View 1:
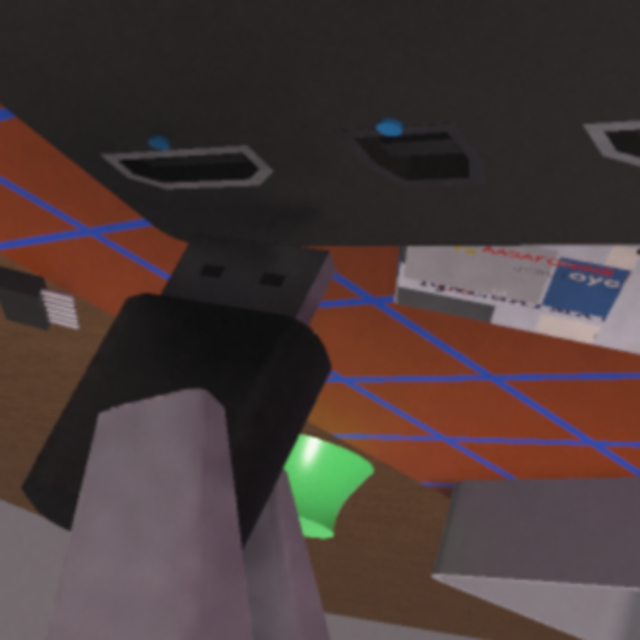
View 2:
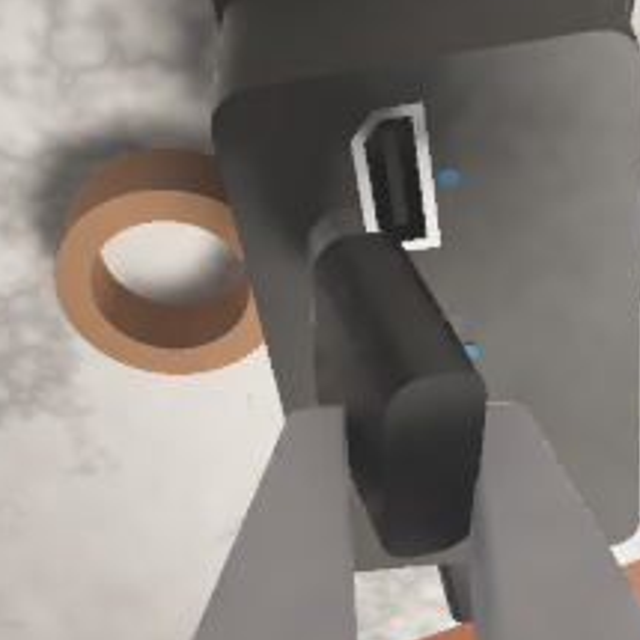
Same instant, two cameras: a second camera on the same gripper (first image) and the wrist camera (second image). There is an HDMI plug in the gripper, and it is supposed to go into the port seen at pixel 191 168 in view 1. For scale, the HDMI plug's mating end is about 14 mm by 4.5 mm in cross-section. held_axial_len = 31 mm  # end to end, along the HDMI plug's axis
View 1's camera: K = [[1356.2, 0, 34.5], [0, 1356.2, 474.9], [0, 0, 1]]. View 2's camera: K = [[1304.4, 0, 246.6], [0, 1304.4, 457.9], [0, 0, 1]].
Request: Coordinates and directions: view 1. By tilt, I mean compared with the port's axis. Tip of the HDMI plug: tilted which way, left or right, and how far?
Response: 11° to the right
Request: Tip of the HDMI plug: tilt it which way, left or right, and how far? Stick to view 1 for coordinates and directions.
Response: 11° to the left
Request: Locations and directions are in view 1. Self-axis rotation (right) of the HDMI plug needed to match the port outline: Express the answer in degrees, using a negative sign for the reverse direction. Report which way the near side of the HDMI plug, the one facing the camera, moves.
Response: -9
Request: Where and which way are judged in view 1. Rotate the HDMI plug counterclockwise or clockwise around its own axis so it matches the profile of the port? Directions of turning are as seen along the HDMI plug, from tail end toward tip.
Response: Counterclockwise
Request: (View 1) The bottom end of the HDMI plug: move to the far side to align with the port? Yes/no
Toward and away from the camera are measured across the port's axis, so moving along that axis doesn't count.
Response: No
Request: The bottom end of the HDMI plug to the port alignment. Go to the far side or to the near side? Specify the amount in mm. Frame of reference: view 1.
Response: Near side, 2.4 mm
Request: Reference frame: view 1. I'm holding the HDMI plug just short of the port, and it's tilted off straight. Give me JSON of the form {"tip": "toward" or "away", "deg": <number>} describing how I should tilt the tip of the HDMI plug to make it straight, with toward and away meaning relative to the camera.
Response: {"tip": "toward", "deg": 13}
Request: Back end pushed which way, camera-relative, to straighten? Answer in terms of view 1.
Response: Away from the camera.
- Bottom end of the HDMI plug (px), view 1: (267, 255)
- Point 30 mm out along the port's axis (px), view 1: (99, 473)
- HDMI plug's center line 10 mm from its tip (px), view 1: (222, 339)
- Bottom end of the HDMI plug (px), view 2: (329, 271)
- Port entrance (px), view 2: (395, 182)
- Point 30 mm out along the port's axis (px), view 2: (408, 388)
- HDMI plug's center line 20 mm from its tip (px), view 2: (392, 393)
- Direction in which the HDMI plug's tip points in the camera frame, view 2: [-0.23, -0.65, 0.73]
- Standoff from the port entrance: 5.3 mm
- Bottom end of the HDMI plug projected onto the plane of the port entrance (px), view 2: (329, 239)
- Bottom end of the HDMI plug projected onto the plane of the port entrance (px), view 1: (282, 203)
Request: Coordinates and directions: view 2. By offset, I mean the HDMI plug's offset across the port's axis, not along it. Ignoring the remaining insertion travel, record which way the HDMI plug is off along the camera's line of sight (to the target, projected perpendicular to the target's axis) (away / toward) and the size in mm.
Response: Away, 6.4 mm
